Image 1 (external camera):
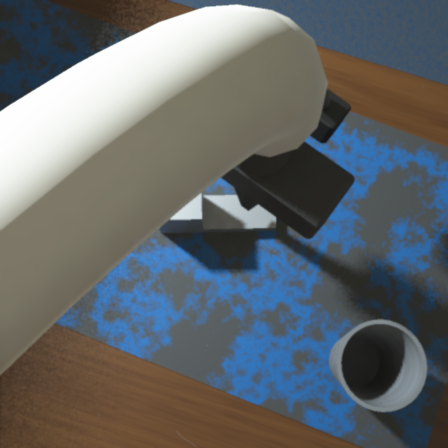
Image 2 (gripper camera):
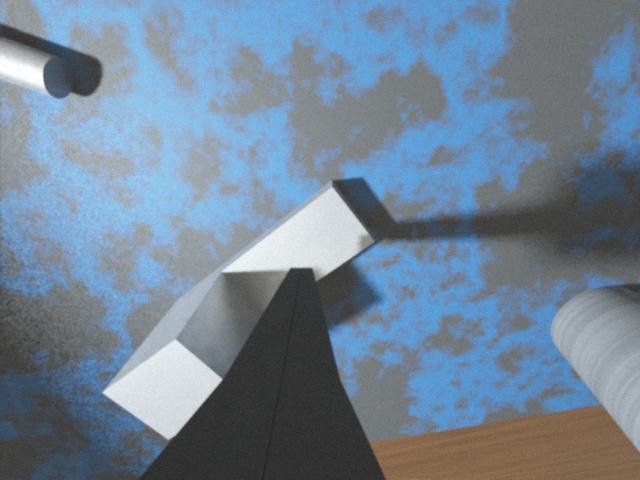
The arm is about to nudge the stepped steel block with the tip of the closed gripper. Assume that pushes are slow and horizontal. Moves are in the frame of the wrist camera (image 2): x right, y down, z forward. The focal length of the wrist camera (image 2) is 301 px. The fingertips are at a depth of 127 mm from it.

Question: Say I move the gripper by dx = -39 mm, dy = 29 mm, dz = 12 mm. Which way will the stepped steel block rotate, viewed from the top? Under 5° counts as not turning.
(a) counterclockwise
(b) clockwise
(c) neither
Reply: c

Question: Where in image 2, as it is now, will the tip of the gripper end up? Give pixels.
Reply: (218, 335)

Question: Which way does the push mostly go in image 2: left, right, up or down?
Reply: left
